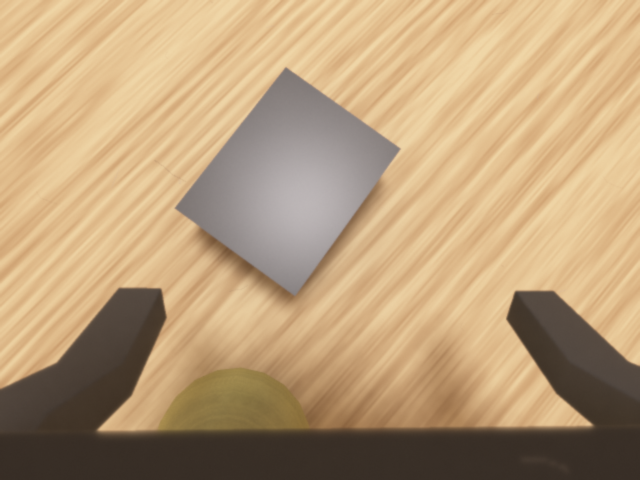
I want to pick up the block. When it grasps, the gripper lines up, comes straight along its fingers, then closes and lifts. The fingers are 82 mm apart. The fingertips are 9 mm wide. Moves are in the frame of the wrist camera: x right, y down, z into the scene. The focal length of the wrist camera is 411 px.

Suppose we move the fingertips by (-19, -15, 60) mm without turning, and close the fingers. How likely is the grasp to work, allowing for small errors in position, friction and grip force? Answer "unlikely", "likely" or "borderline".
unlikely

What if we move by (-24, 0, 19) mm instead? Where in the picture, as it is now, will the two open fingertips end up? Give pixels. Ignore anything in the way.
(104, 293) and (396, 295)

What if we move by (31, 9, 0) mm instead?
(299, 344) and (639, 344)
